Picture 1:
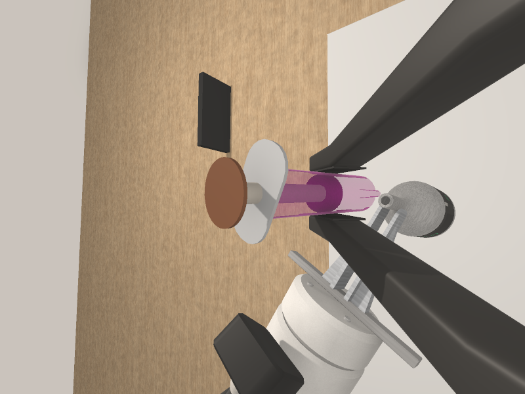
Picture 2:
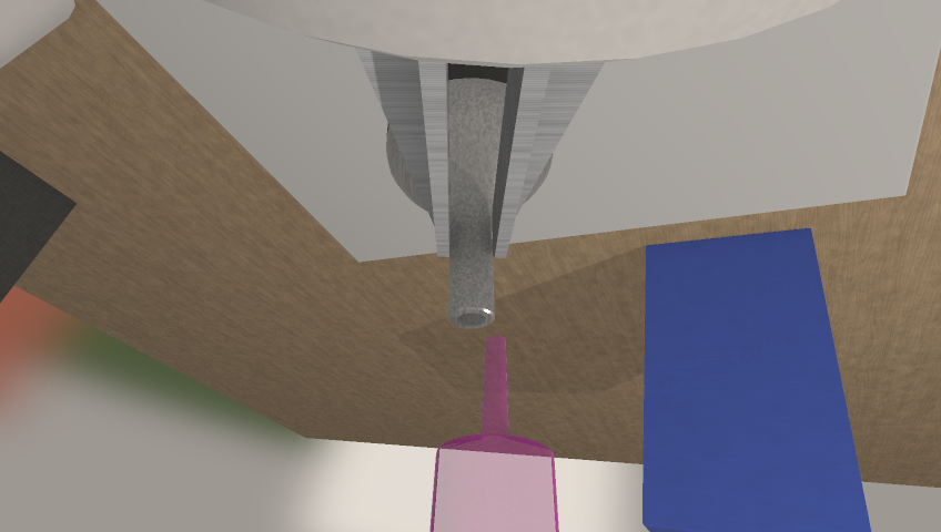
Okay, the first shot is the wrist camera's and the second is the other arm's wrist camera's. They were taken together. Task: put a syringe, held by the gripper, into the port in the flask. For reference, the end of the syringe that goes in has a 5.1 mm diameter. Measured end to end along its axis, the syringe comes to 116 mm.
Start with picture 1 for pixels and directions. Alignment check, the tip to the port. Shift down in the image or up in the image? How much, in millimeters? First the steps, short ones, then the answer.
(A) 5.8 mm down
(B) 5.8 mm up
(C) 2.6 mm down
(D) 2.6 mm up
Tip at x=377, y=193, port at x=385, y=200
Gap along the axis ≈ 3.8 mm
Pushed straight in, it lands at x=379, y=194
Its miss has a component of 4.1 px up in the image
Scale that way ≈ 1.57 px/mm
Offset = 4.1 / 1.57 = 2.6 mm
=> C
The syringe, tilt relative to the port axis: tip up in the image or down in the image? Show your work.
Tip at x=377, y=193
50 mm back along its center line: x=332, y=193
If it were straight, that would be at x=334, y=179
The difference has a component of 13.7 px down in the image
At about 1.96 px/mm, that's 13.7 / 1.96 = 7.0 mm
Its back end leans asin(7.0 / 50) = 8° that way, so its tip points up in the image
=> up
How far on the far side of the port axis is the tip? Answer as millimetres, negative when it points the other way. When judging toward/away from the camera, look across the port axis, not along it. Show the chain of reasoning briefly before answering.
Picture 1: tip at x=377, y=193, port at x=385, y=200
Picture 2: tip at x=495, y=340, port at x=471, y=319
Let g be the gap along the axis, d the offset away from picture 1's camera, and s the offset downward in picture 1
s ≈ -2.6 mm
In picture 1 it looks 5.7 mm out along the axis: 0.4 g + 0.91 d + 0.02 s = 5.7
In picture 2 it looks 4.4 mm out along the axis: 0.89 g - 0.04 d - 0.45 s = 4.4
Solving: g = 3.8 mm, d = 4.6 mm
=> 4.6
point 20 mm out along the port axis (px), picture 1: x=370, y=196
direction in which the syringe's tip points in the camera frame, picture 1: [0.75, -0.01, 0.66]
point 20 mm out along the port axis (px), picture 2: x=472, y=416
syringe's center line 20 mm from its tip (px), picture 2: x=494, y=435
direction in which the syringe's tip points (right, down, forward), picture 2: [0.05, -0.76, 0.65]
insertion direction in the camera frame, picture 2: [0.00, -0.84, 0.54]
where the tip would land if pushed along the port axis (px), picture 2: x=494, y=324
